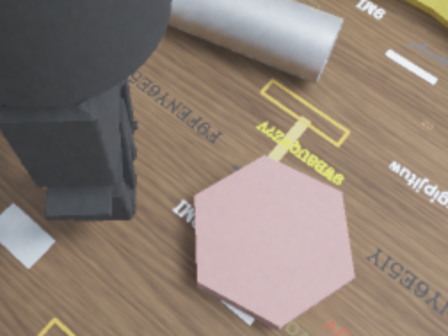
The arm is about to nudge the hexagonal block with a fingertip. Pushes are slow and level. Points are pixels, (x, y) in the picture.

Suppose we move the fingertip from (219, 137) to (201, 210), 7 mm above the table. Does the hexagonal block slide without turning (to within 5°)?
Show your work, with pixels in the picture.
In the picture, it goes mostly down.
The center of mass is at (270, 238).
The push's line passes left of the center of mass.
Pushing down, left of the center of mass, turns it counterclockwise.
Answer: No.
